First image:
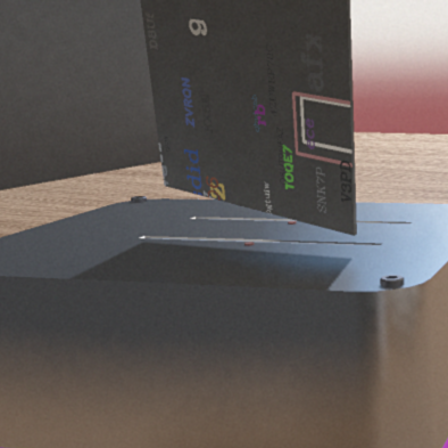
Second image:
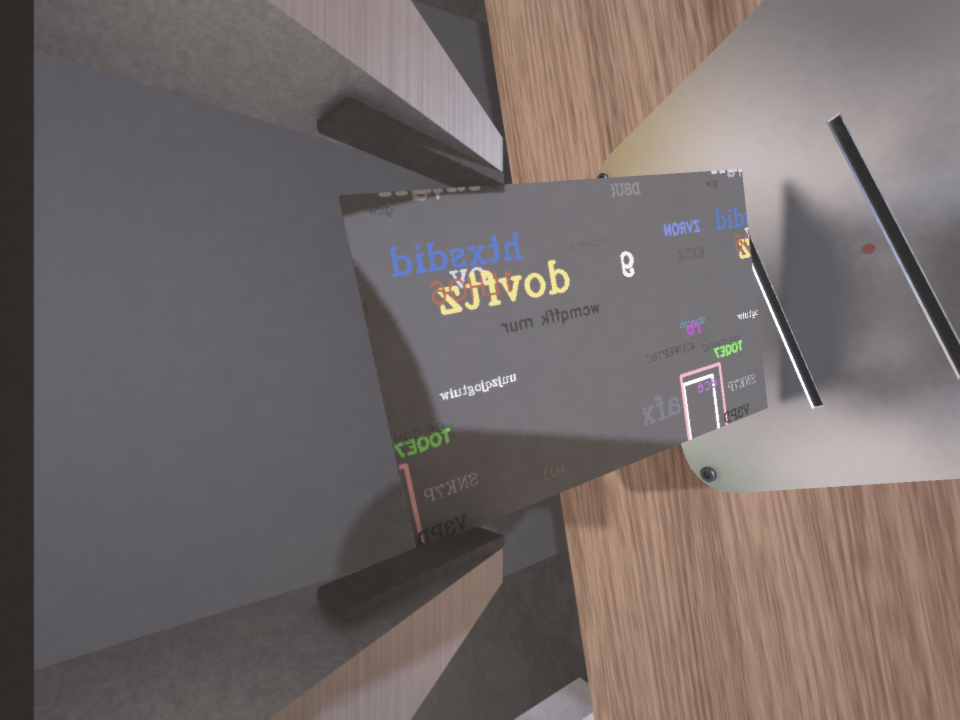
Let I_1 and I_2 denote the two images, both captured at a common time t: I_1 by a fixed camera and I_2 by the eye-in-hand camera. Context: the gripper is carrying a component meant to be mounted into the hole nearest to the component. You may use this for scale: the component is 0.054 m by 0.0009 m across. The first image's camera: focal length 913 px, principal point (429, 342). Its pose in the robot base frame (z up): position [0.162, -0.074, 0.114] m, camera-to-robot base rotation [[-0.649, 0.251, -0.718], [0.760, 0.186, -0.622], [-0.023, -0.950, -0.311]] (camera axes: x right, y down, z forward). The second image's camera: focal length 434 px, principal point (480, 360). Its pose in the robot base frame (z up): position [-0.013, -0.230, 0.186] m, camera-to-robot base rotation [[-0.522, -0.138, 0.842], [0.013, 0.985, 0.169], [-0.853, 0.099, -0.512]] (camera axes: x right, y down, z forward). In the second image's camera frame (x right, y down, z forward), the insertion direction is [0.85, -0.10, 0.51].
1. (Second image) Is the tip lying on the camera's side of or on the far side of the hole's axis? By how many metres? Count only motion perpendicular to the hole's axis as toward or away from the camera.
0.0000 m
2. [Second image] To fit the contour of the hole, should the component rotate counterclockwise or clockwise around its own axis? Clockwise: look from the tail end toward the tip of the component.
counterclockwise
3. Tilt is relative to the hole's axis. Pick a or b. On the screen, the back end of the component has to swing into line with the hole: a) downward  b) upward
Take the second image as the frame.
b
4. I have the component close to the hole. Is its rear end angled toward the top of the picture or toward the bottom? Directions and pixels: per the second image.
Bottom
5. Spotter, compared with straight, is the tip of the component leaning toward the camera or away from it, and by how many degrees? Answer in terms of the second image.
Toward the camera, 6.5°
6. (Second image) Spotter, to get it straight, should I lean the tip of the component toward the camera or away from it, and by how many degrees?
Away from the camera, 6.5°
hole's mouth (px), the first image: (257, 240)
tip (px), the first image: (254, 209)
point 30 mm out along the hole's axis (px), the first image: (245, 95)
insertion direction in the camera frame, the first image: [0.02, 0.95, 0.31]
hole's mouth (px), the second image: (768, 292)
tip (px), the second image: (753, 292)
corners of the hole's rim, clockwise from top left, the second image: (722, 196), (729, 191), (821, 403), (812, 405)
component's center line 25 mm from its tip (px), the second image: (674, 311)
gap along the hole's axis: 0.0067 m
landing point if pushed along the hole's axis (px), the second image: (769, 291)
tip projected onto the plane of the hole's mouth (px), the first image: (256, 240)
